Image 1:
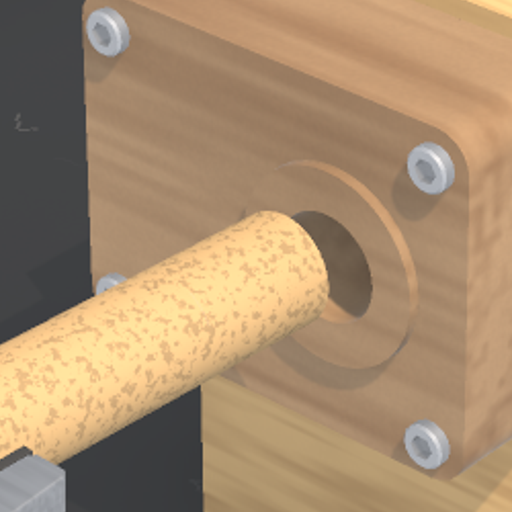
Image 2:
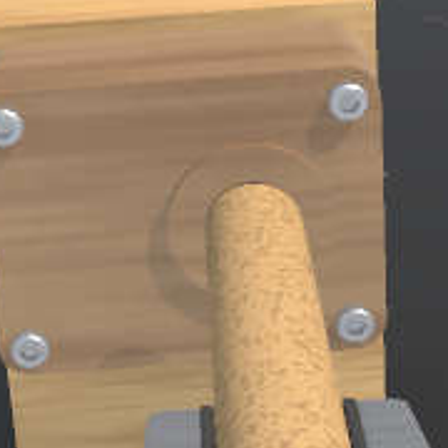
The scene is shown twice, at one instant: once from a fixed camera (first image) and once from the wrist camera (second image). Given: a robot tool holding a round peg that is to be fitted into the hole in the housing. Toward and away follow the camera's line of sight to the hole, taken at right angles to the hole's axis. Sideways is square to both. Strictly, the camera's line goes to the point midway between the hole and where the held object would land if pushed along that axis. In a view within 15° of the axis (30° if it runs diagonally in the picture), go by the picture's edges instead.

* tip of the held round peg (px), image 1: (282, 268)
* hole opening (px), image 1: (325, 267)
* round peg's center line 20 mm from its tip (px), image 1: (171, 327)
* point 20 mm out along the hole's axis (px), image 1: (219, 330)
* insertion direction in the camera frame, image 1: [0.62, -0.35, 0.70]
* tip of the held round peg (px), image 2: (254, 229)
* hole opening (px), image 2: (252, 225)
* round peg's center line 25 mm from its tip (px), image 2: (264, 306)
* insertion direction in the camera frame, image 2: [-0.05, -0.32, 0.95]
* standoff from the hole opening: 8 mm
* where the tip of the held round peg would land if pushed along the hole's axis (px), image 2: (250, 206)
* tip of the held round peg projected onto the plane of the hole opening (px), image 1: (324, 243)
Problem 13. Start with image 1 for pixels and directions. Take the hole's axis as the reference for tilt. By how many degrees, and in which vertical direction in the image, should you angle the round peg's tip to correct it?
2° up
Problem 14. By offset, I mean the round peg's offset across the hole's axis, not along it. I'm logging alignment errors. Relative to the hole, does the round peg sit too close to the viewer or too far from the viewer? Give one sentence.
It sits too close to the viewer.
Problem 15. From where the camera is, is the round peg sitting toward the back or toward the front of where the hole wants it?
front
